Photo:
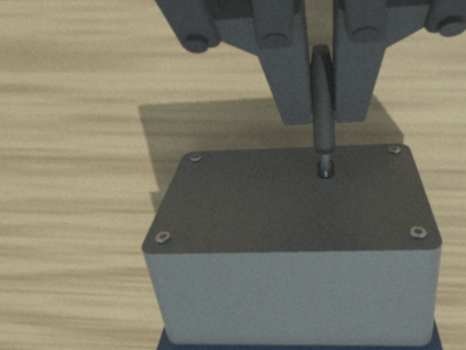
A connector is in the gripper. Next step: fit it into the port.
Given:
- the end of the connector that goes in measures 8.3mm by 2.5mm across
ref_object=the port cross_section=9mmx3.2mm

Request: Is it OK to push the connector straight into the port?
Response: Yes. It's lined up and straight, so slide it straight in.
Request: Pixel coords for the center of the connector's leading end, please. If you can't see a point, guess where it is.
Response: (325, 164)
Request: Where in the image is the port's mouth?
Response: (325, 169)
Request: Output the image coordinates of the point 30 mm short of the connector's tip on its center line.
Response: (321, 74)
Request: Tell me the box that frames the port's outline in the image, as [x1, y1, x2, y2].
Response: [320, 161, 331, 176]
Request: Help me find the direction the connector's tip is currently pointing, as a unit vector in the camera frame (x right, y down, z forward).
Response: [0.09, 0.87, 0.49]
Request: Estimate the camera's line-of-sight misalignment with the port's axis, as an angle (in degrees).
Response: 57°
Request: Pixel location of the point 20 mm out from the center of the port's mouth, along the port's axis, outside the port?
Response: (323, 111)
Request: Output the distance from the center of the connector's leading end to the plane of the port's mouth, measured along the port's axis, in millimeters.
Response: 2 mm
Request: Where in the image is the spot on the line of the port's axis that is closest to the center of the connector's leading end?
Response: (325, 164)
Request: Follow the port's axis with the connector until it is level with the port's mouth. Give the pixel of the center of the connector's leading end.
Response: (325, 168)
